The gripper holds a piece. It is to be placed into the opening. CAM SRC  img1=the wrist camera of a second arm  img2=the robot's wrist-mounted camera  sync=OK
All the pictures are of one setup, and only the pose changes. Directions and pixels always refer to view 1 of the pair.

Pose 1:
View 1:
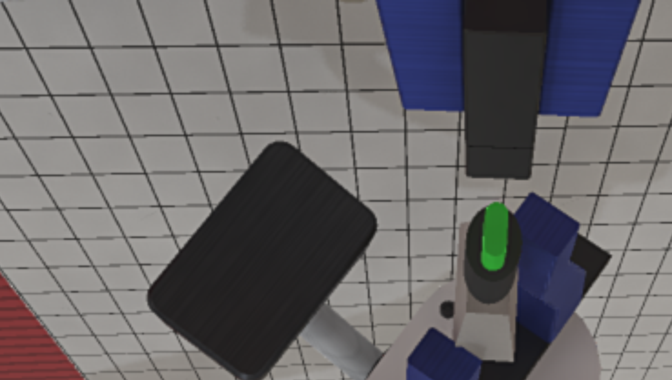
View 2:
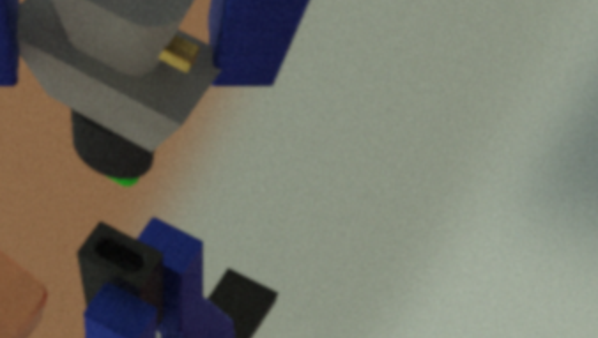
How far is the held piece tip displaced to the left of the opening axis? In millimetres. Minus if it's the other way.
-0.1
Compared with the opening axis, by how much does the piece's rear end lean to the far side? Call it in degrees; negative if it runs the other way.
6
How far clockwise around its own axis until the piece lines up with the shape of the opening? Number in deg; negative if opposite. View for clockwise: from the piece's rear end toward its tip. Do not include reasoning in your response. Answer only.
0
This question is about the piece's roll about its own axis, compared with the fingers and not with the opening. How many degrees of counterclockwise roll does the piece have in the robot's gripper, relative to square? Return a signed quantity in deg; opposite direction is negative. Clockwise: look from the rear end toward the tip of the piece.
-32
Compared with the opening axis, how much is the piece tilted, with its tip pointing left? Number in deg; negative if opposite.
-3

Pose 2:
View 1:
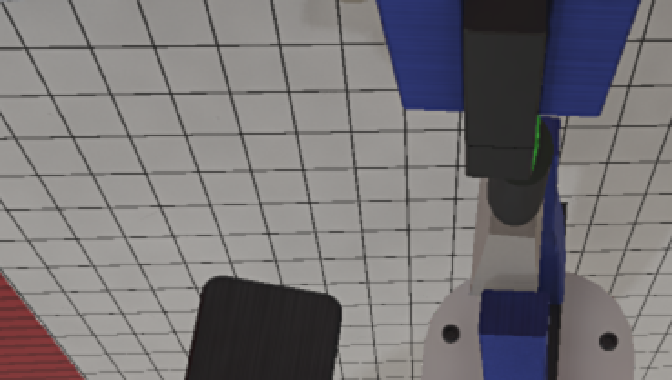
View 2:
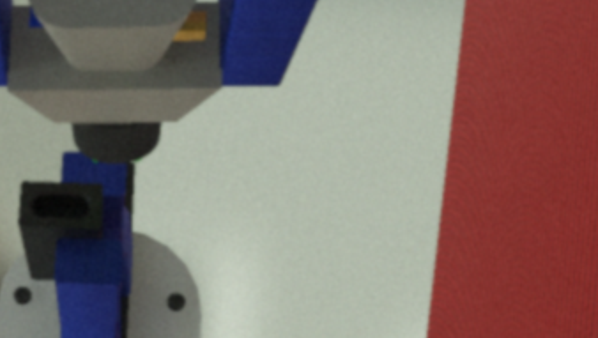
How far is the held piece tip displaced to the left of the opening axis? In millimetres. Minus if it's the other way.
-3.4
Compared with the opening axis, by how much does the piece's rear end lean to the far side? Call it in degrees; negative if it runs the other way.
-2
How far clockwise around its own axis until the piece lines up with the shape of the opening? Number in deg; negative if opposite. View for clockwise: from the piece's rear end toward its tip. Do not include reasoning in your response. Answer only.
2
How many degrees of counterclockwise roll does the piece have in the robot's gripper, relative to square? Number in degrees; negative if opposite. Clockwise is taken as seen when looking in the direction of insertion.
0
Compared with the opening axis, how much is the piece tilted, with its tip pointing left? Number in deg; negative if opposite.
-3

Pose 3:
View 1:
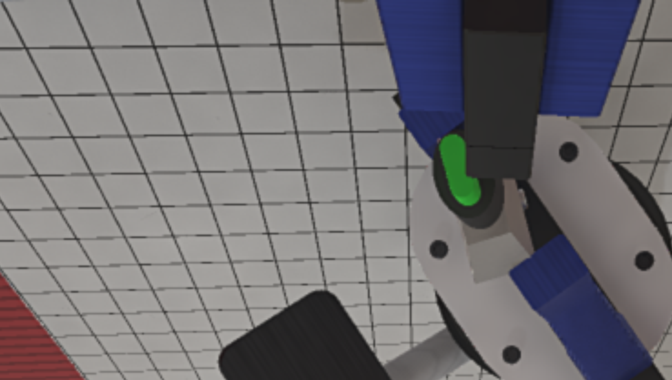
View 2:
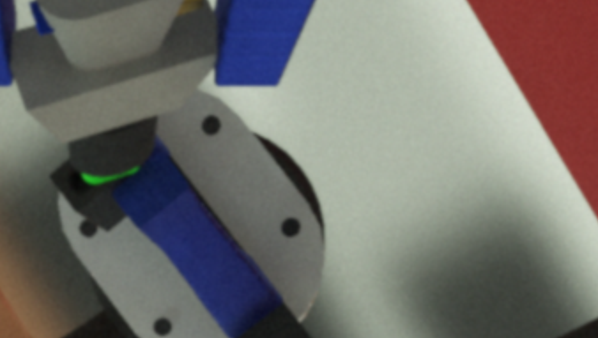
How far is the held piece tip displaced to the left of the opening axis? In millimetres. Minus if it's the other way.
5.6
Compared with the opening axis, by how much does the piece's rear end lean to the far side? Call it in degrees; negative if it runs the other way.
22
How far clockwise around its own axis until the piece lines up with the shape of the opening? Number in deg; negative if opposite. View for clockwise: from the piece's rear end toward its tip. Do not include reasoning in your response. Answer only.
-17
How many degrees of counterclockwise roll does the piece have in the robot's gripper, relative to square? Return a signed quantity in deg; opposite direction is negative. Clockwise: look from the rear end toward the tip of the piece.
20
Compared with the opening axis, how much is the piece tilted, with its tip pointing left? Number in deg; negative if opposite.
9

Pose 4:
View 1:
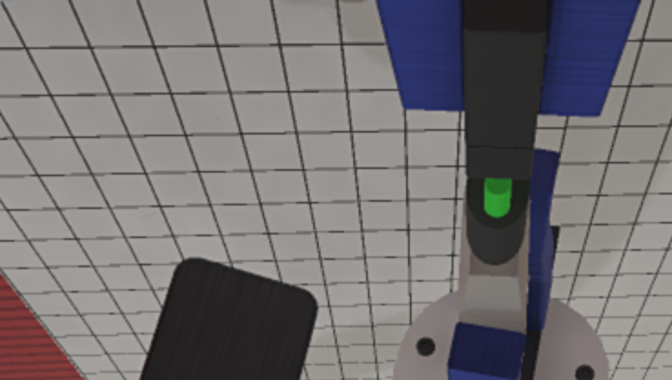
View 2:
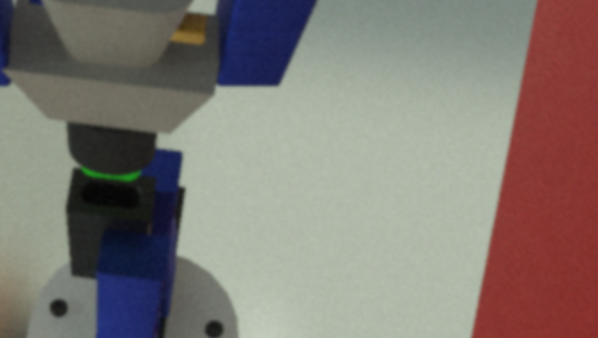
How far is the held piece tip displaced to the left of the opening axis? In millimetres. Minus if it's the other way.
0.0
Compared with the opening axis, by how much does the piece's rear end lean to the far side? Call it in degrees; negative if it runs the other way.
0
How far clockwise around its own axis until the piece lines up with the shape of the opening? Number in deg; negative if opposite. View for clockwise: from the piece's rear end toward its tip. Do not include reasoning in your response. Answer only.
0
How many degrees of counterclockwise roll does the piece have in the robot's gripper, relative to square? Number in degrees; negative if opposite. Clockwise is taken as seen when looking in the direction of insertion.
-8
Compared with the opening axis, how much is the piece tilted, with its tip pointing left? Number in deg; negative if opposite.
0

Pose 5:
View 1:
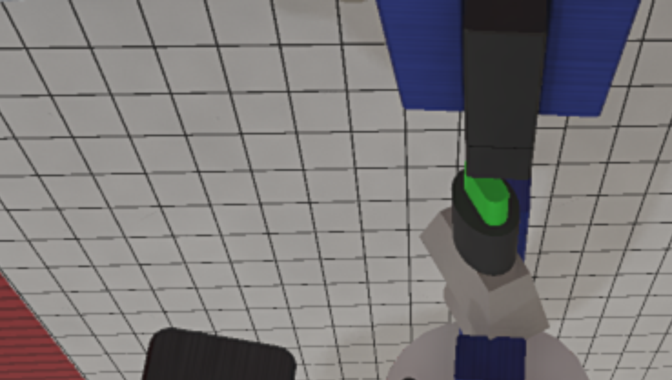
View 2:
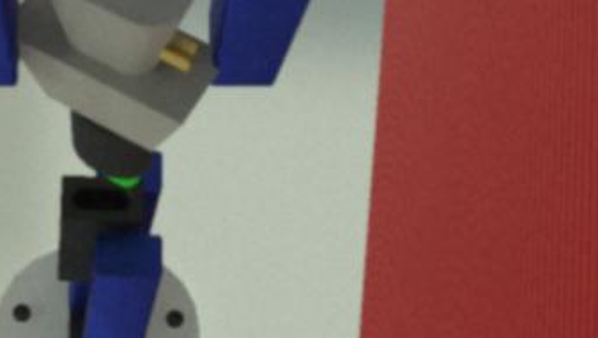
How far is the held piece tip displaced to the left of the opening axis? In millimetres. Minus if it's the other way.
1.6
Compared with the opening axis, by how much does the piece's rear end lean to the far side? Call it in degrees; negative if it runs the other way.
-4
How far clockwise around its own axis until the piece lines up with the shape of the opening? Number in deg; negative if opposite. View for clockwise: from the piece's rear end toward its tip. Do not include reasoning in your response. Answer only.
-31
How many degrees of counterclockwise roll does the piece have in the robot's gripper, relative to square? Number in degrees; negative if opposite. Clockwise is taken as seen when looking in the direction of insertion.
-31
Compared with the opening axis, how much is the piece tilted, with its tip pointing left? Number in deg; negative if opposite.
0
